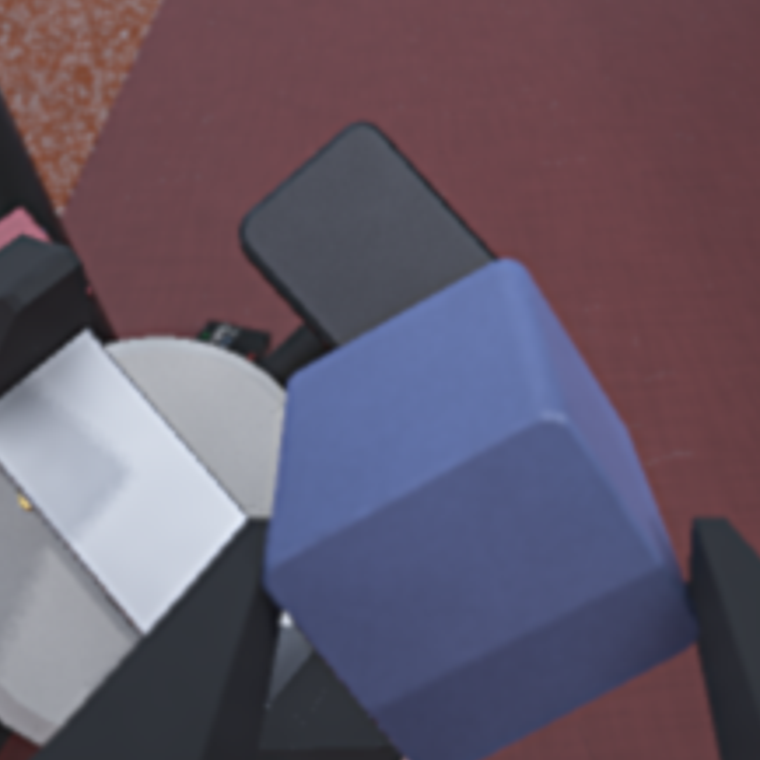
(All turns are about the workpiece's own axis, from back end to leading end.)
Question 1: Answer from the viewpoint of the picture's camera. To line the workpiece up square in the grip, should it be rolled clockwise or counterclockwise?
clockwise
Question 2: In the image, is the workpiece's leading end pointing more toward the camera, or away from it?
away
